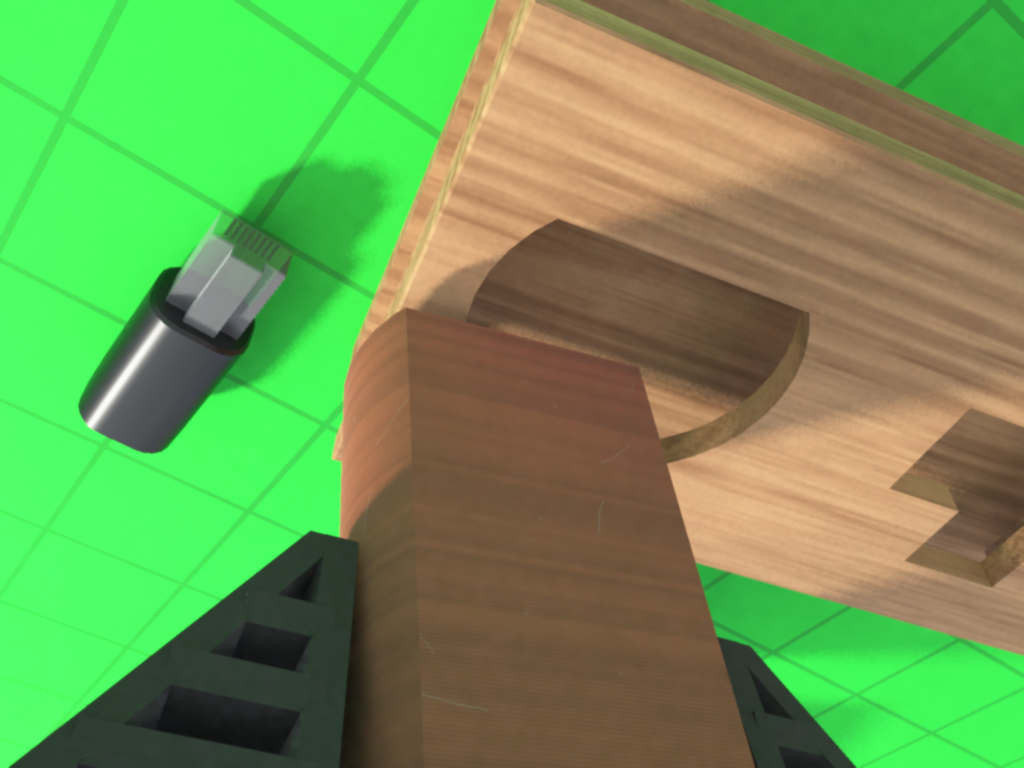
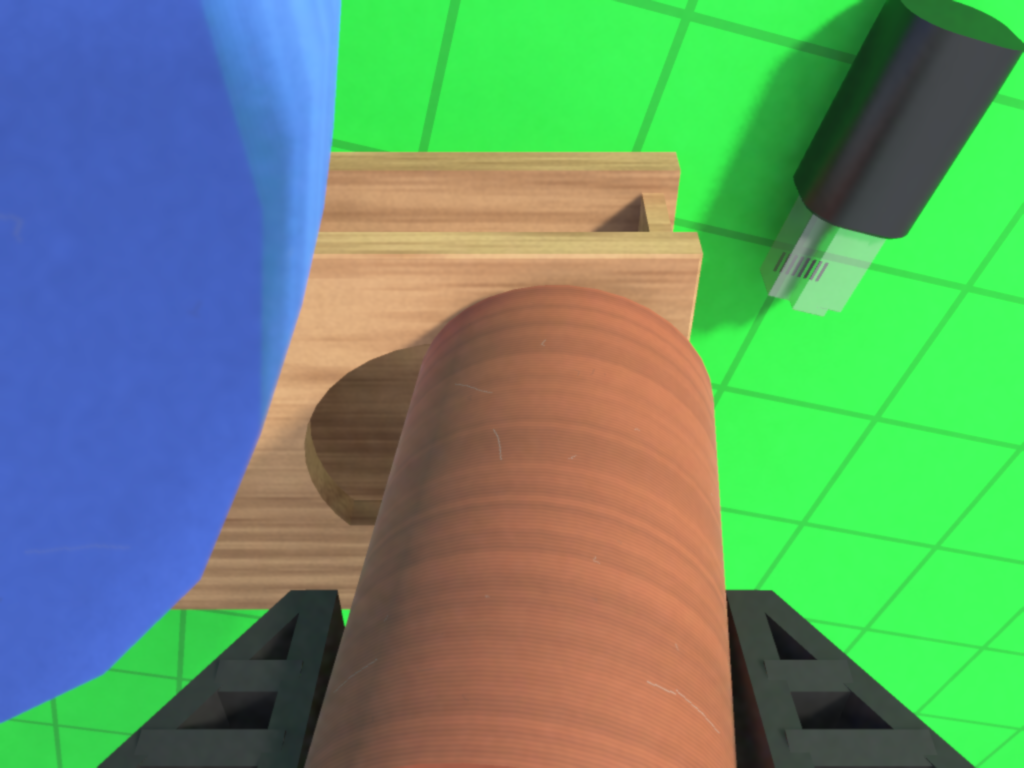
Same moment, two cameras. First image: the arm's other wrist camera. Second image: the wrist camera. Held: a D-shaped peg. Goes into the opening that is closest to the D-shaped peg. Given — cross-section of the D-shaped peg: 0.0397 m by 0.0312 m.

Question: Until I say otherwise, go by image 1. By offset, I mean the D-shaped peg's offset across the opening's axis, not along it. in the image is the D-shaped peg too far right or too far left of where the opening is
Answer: too far left
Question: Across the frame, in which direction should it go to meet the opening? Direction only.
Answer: right
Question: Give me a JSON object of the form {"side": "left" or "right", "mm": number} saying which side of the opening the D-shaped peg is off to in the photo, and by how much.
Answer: {"side": "left", "mm": 19.0}
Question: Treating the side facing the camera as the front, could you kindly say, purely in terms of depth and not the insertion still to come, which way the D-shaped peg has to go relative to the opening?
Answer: Toward the front
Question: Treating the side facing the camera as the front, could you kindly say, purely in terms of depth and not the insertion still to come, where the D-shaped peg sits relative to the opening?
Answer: Behind it
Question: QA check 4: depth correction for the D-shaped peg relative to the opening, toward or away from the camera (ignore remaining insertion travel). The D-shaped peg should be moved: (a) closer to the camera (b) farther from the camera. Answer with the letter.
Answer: a
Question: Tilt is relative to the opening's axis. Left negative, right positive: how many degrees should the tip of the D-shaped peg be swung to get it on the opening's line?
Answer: 6°
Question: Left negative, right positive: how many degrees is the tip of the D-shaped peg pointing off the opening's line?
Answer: -6°
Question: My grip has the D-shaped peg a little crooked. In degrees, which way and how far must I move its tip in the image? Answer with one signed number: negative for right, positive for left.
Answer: -6°
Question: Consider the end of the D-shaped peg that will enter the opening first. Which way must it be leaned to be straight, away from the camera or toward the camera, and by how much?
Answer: Away from the camera, 3°
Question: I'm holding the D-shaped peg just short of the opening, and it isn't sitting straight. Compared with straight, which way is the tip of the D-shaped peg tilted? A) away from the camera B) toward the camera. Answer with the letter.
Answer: B
